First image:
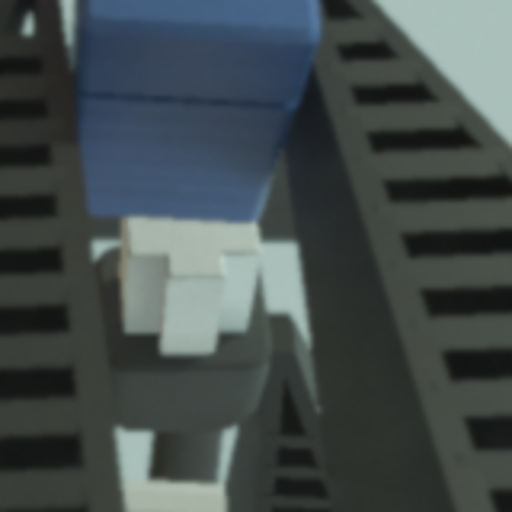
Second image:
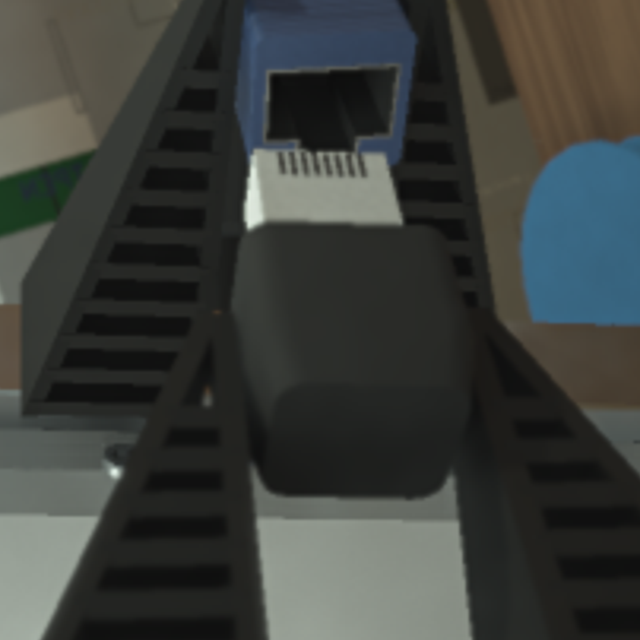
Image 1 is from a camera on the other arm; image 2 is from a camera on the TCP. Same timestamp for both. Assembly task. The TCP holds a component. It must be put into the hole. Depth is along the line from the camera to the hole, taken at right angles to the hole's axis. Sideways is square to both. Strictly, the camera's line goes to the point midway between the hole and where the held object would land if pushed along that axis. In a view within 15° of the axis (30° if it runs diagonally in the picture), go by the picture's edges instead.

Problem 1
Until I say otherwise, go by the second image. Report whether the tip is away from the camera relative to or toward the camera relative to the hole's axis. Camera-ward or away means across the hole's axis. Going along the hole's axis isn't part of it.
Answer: toward
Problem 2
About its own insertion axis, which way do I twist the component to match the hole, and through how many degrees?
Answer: Counterclockwise, through 4 degrees.
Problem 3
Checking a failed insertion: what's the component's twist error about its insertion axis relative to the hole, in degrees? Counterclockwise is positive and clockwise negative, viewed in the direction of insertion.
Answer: -4°
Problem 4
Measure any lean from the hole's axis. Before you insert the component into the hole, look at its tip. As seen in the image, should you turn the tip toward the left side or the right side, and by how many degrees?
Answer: The left side, 4 degrees
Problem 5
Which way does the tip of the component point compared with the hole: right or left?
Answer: Right
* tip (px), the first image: (190, 222)
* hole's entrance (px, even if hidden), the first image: (159, 138)
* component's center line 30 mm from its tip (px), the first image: (174, 369)
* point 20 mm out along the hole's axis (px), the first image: (137, 254)
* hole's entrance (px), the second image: (330, 104)
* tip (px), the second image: (313, 181)
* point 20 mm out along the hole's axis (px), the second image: (373, 220)
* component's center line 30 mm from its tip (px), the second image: (358, 418)
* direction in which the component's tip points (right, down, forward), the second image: [-0.02, -0.71, 0.70]
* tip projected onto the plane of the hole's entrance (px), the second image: (288, 103)
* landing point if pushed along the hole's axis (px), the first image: (212, 138)
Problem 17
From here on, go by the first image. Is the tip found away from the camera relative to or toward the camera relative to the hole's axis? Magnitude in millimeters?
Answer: away, 1.2 mm
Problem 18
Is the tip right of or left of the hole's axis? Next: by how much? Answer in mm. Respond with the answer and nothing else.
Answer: right, 4.0 mm
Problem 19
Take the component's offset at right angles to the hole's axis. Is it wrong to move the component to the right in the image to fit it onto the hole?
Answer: Yes
